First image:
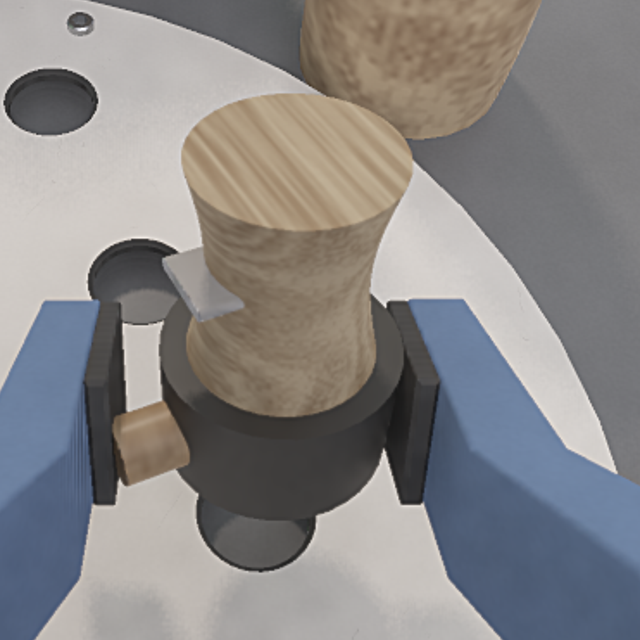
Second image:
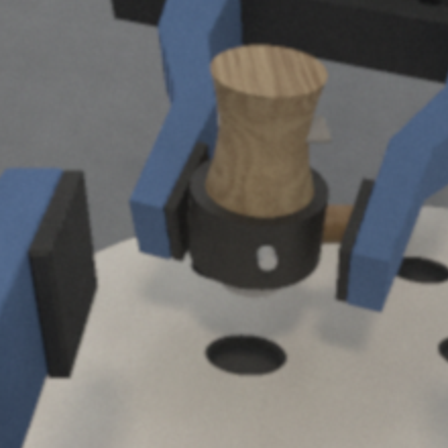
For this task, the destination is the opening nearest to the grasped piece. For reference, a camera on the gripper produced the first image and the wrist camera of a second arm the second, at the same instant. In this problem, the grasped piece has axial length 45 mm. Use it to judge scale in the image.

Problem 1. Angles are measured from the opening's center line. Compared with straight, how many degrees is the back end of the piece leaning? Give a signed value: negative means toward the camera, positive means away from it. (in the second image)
-12.4°

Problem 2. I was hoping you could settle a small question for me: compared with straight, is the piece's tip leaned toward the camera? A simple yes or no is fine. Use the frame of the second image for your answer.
No
